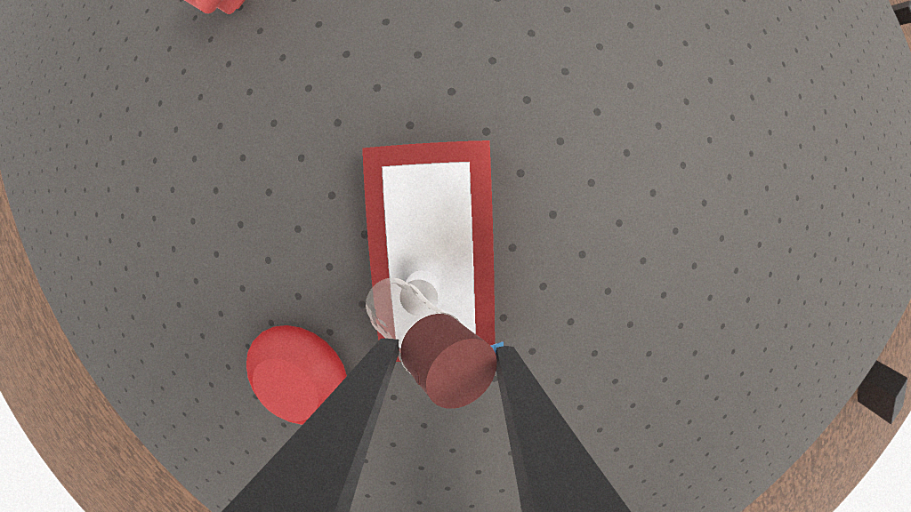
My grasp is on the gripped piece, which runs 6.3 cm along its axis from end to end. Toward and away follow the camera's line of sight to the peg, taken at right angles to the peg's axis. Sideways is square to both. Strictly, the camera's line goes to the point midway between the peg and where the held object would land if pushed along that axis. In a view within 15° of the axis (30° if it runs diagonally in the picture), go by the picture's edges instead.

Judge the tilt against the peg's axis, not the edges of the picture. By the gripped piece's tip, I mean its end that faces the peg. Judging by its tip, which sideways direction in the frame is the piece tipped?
Left
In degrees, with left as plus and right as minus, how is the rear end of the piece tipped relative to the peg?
-27.2°
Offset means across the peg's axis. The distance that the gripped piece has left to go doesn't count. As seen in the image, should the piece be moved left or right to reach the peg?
Right
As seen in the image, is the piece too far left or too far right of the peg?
Too far left
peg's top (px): (418, 298)
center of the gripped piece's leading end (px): (390, 302)
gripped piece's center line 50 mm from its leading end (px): (442, 355)
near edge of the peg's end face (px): (426, 281)
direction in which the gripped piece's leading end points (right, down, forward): [-0.47, -0.22, 0.85]
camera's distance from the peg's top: 16.1 cm
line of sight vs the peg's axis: 18.8°
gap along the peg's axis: 7.0 mm
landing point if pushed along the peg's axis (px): (392, 297)
